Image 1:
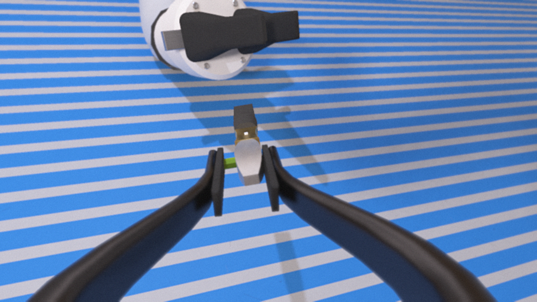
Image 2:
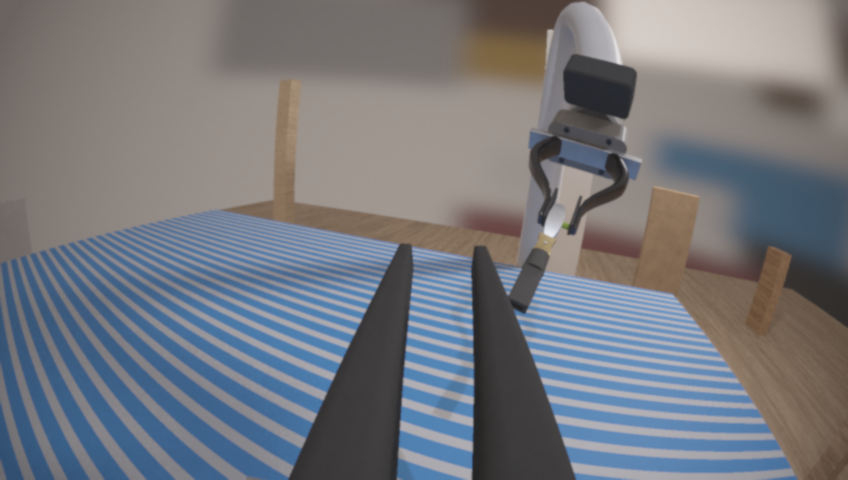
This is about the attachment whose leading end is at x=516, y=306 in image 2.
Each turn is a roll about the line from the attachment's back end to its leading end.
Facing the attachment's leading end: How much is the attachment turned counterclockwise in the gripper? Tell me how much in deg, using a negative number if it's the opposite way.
-6
